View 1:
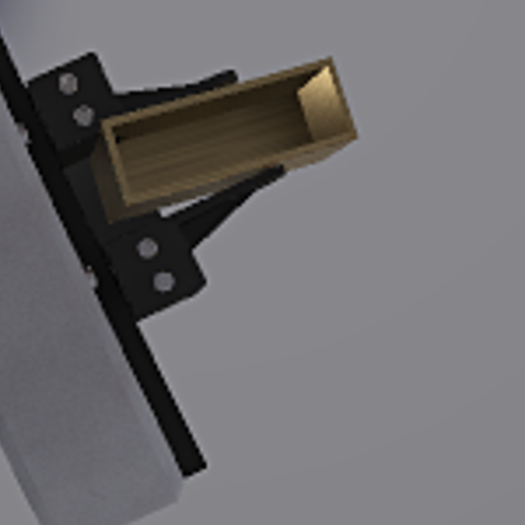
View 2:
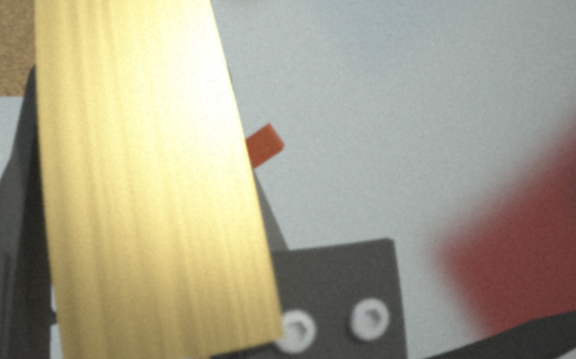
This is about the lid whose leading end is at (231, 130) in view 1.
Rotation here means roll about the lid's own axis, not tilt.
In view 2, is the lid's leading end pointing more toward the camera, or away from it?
away
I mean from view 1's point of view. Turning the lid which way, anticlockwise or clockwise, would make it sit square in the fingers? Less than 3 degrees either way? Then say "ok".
anticlockwise
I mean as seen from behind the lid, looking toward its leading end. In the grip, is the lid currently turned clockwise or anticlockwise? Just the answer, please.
anticlockwise
